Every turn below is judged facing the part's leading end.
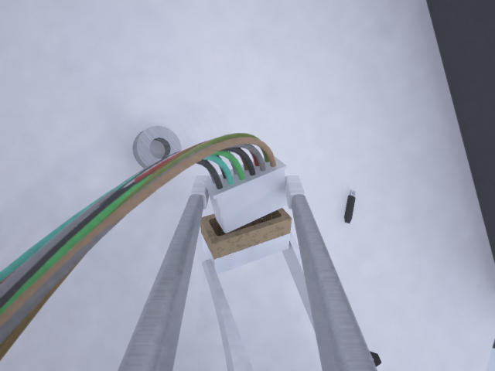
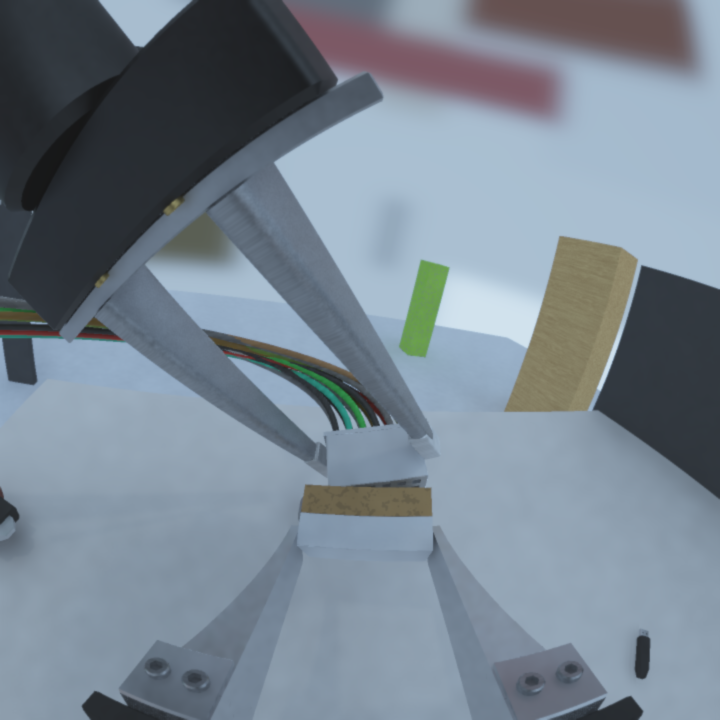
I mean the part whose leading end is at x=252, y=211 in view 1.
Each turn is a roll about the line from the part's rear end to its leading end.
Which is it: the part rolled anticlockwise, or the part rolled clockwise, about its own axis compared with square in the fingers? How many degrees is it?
26° clockwise
